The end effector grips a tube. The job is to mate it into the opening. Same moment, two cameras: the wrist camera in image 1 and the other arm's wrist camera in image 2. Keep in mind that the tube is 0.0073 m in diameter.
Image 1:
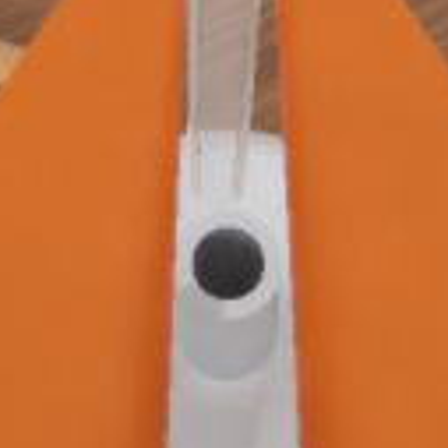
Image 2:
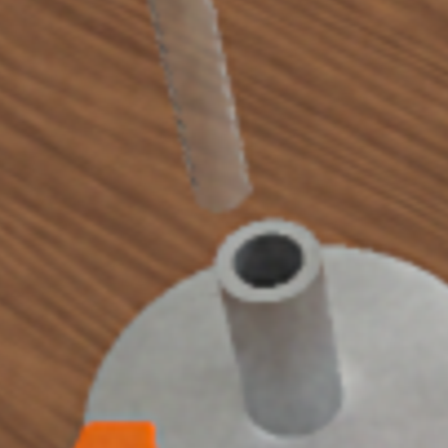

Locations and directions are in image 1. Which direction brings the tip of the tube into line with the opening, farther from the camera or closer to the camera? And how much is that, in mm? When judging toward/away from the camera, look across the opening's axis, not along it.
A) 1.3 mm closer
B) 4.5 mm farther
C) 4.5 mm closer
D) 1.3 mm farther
C
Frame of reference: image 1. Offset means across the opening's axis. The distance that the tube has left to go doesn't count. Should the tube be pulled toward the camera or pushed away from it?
pulled
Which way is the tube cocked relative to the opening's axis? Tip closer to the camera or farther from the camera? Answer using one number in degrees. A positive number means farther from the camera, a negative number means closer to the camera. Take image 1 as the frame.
0
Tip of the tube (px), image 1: x=216, y=181
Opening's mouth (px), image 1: x=228, y=263
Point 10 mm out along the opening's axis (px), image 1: x=228, y=238
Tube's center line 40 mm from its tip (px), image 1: x=222, y=48
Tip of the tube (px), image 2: x=221, y=190
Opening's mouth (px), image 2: x=268, y=260
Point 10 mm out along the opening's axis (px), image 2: x=259, y=211
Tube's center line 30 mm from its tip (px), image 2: x=182, y=15
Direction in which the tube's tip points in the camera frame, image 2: [0.11, 0.66, 0.75]
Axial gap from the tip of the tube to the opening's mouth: 18.0 mm
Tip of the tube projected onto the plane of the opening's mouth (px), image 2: x=240, y=280
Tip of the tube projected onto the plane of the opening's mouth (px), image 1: x=216, y=228
